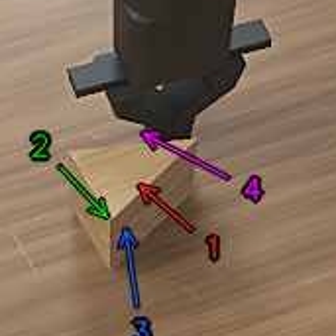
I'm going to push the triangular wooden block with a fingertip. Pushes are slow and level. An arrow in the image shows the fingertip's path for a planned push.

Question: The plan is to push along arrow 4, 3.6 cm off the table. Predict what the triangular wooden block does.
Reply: It slides, and turns counterclockwise by about 60° (seen from above).
